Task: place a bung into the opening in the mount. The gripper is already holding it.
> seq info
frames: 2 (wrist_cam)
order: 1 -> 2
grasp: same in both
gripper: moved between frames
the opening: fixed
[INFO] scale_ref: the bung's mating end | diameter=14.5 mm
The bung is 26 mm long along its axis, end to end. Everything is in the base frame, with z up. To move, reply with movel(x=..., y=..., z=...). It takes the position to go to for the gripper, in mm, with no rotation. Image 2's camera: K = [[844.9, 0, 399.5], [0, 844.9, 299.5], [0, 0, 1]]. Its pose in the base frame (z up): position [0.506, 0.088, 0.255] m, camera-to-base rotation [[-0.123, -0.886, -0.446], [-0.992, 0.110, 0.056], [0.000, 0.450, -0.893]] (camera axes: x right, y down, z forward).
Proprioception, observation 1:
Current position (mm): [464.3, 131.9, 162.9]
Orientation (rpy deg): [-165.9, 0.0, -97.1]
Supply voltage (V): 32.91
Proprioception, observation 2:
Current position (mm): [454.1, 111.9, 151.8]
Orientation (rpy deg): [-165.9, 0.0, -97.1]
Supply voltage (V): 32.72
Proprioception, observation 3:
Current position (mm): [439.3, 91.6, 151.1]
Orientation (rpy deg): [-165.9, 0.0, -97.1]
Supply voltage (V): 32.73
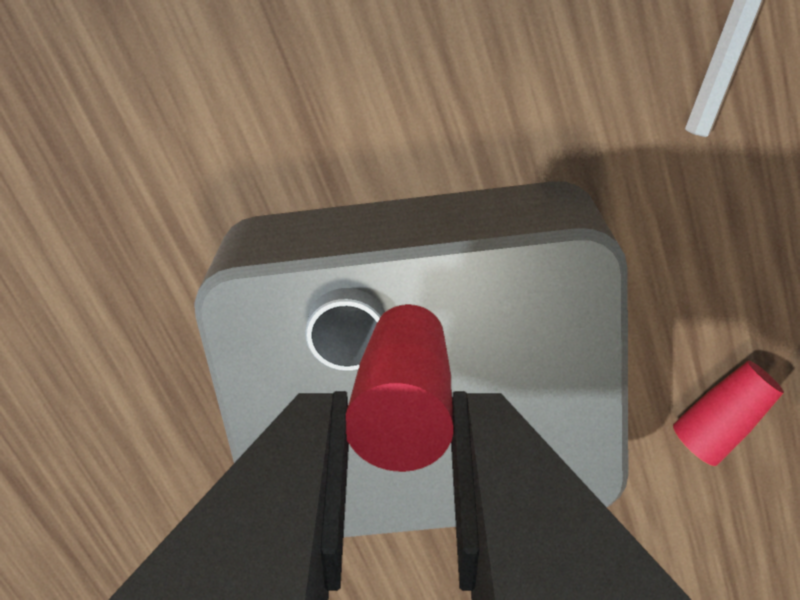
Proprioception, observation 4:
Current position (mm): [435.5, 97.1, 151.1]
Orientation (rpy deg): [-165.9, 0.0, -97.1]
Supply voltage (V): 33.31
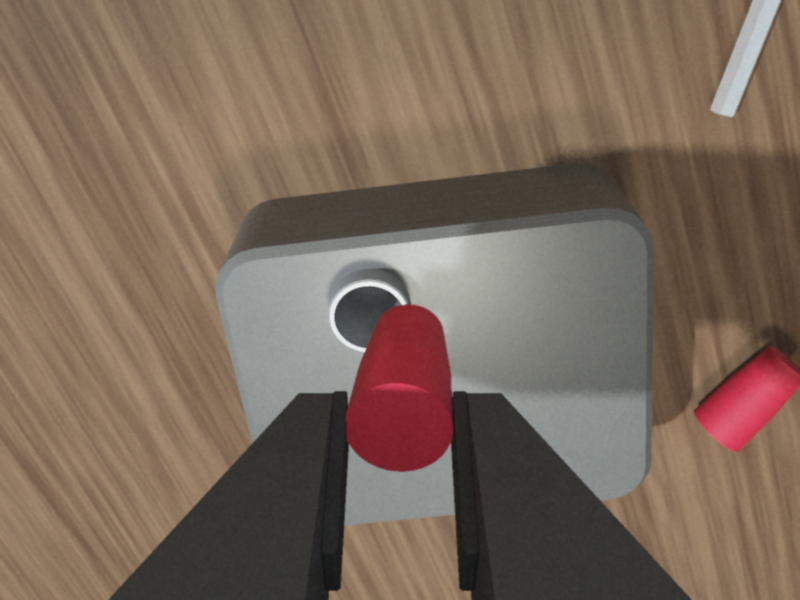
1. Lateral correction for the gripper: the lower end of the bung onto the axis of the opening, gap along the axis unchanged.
movel(x=422.6, y=106.7, z=151.1)
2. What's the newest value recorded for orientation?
[-165.9, 0.0, -97.1]
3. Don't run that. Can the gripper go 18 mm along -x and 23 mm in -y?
movel(x=417.5, y=74.1, z=151.1)
